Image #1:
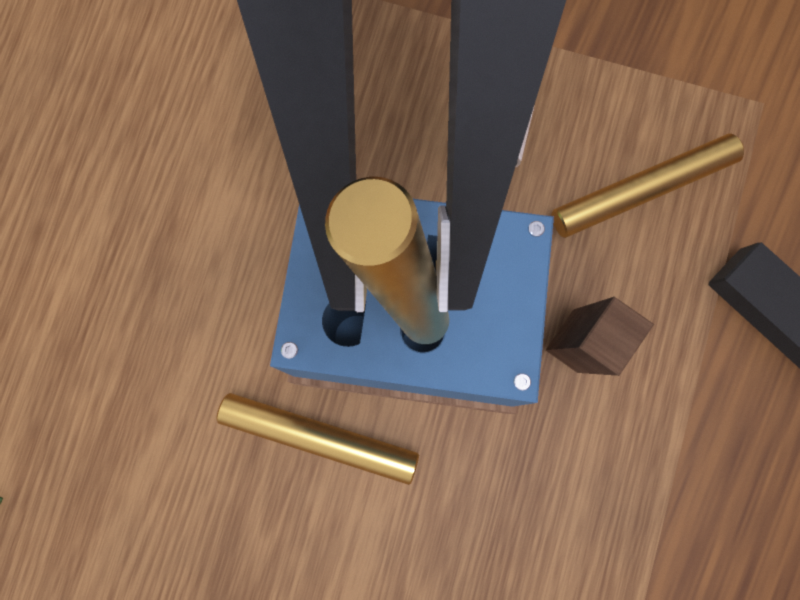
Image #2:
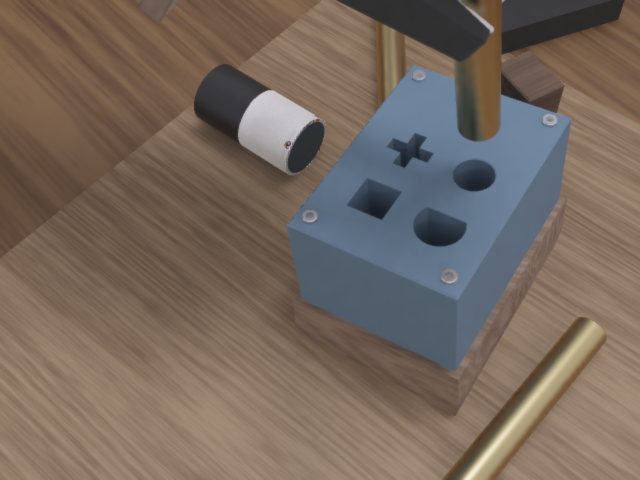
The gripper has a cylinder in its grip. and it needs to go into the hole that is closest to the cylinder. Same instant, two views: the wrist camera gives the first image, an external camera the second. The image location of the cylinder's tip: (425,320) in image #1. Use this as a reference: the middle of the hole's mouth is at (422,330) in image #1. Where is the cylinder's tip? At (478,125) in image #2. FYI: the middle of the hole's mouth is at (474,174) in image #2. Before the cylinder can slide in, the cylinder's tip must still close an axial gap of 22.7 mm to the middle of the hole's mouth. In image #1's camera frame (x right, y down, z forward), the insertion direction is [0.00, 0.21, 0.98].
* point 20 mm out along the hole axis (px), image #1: (425,319)
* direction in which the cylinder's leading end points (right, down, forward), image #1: [0.13, 0.21, 0.97]
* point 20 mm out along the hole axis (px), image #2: (475,130)
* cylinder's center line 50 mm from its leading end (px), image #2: (475,6)
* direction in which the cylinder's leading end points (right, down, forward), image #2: [0.16, 0.50, 0.85]
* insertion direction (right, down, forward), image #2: [0.10, 0.61, 0.79]
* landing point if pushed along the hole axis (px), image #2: (476,175)
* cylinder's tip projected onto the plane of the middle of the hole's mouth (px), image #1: (422,333)
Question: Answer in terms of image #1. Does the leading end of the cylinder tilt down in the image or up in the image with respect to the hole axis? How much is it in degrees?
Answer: down, 0.2 degrees
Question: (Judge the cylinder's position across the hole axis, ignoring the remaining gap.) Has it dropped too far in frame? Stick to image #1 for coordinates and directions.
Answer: Yes
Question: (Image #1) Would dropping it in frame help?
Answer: No
